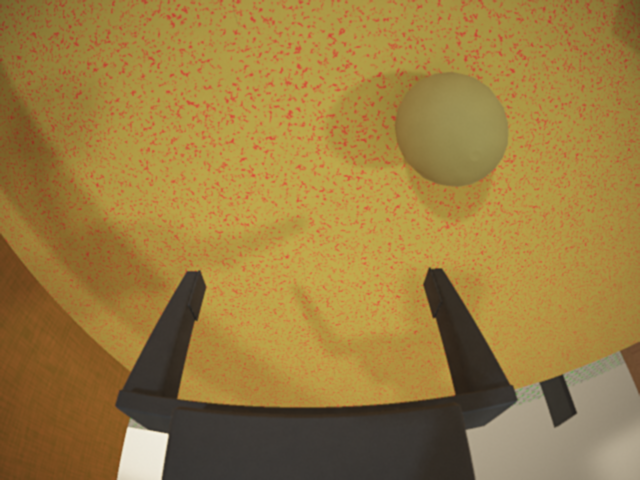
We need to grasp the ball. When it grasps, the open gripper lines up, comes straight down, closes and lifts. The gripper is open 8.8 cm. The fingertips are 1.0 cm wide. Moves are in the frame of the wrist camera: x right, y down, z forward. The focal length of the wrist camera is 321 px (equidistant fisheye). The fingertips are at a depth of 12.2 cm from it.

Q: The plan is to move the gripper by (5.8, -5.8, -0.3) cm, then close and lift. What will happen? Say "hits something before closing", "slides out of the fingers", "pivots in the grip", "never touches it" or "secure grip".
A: secure grip

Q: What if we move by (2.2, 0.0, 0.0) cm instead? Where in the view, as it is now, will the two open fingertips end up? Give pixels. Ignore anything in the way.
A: (258, 279) and (474, 274)

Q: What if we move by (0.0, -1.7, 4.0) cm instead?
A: (230, 236) and (401, 235)

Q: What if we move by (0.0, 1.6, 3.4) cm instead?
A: (228, 302) and (403, 300)

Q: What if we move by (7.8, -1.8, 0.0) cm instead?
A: (403, 231) and (569, 231)
